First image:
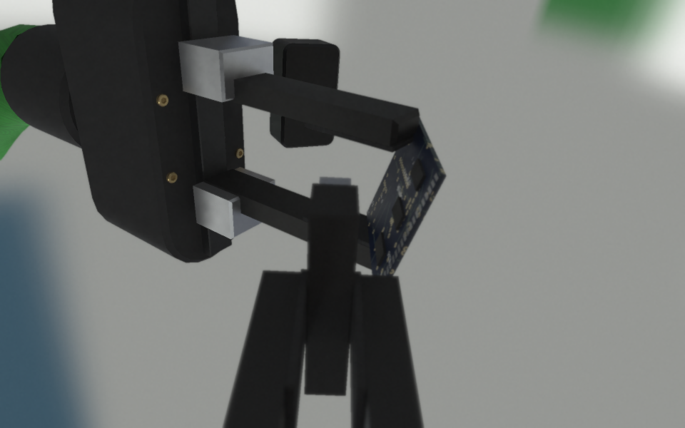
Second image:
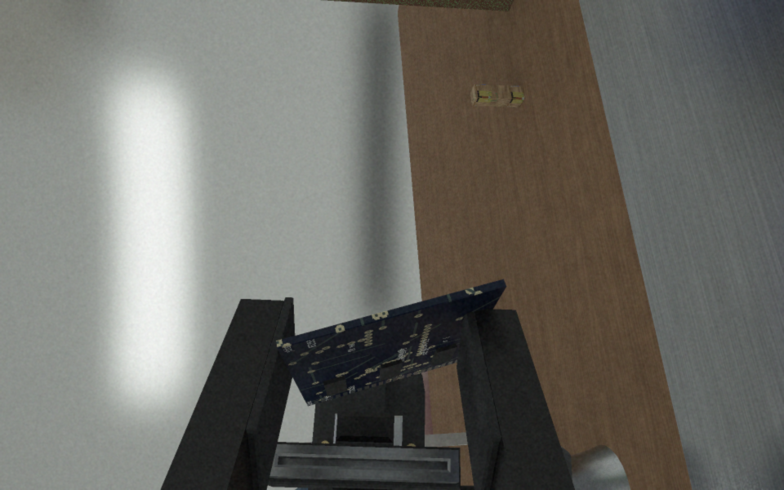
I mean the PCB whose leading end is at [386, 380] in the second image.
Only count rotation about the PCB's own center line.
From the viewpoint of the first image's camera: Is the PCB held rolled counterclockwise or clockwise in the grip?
clockwise
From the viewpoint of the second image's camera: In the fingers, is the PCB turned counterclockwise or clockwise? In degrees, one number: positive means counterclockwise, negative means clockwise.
18.4
